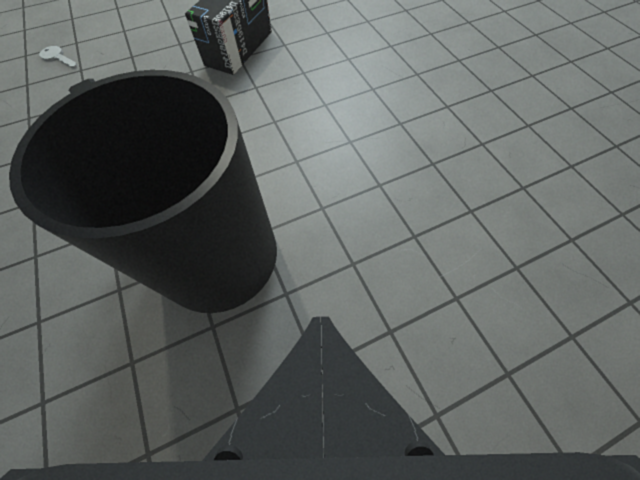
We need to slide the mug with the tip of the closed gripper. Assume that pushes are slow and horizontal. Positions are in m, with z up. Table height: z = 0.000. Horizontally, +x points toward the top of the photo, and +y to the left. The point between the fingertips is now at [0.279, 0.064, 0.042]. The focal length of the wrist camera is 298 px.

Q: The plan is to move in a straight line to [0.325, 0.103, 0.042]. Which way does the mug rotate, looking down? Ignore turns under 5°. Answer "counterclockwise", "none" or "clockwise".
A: counterclockwise
